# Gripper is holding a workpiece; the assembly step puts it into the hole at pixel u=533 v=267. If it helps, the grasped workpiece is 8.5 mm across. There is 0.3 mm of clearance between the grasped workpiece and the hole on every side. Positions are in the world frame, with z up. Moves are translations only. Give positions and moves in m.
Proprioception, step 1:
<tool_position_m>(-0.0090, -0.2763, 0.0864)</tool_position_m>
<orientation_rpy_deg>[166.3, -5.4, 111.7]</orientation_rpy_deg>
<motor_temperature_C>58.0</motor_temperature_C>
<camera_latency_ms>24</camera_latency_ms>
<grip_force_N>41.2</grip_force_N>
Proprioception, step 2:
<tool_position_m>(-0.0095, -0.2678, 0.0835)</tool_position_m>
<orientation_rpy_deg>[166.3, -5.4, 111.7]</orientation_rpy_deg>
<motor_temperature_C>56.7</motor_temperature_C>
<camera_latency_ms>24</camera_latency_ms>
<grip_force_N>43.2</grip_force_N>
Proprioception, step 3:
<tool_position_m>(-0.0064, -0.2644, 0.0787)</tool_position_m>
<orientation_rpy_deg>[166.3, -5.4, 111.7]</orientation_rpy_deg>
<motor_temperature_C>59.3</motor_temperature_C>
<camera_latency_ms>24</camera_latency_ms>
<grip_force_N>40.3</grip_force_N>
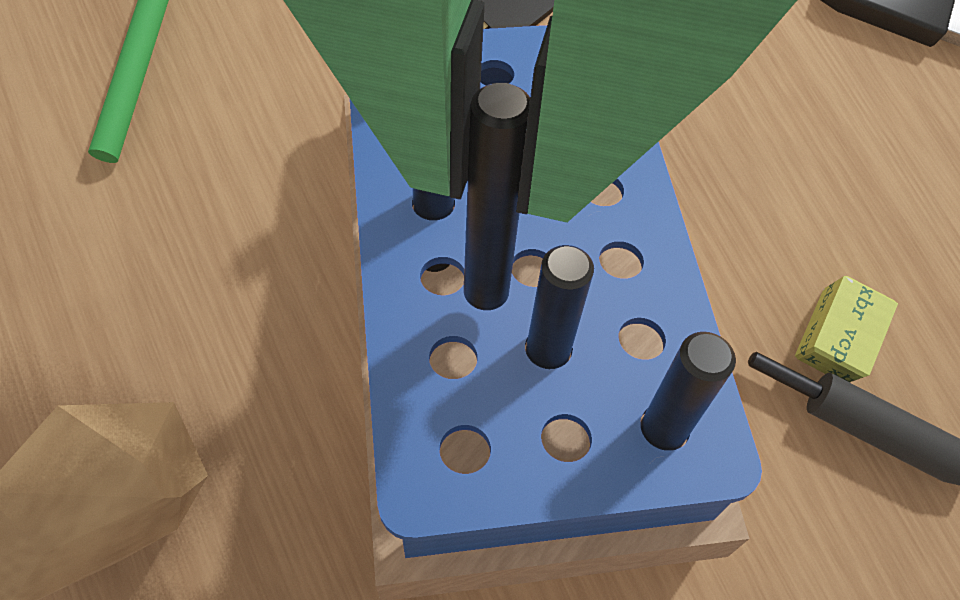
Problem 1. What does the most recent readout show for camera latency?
24 ms

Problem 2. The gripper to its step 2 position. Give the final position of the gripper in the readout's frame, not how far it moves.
(-0.0095, -0.2678, 0.0835)
